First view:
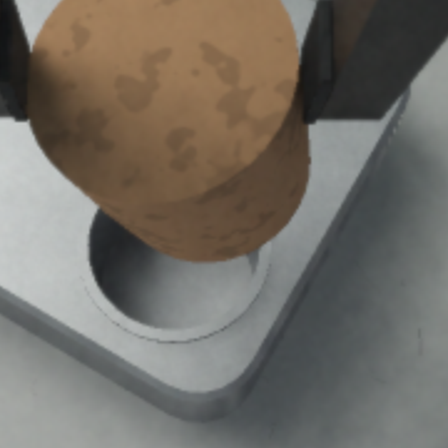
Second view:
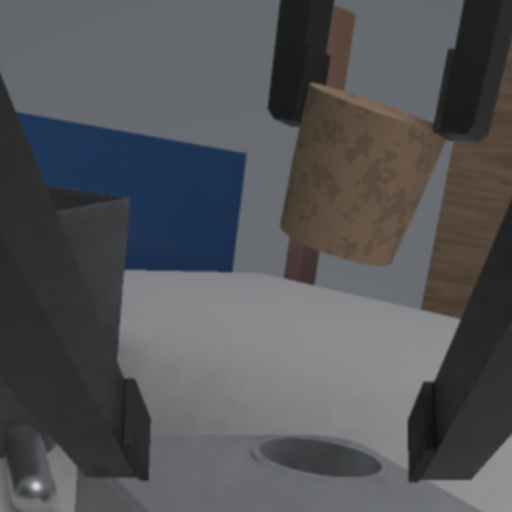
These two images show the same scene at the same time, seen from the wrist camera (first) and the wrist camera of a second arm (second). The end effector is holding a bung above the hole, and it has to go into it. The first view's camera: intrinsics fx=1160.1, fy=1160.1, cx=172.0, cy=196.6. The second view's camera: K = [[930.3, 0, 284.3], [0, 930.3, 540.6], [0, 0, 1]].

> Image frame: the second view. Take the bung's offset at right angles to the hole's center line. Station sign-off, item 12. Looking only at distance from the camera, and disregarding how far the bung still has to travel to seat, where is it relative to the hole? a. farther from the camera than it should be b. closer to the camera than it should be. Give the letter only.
a

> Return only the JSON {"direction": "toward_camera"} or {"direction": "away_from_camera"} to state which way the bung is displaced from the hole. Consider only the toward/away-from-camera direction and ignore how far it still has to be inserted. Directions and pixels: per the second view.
{"direction": "away_from_camera"}

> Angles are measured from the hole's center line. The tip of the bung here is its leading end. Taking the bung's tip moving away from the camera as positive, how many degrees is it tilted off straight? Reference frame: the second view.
7.9°

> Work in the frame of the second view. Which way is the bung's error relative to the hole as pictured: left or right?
Left

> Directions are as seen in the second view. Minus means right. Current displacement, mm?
4.2 mm

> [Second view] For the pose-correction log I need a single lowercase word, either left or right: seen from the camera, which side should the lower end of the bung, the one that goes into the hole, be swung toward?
right
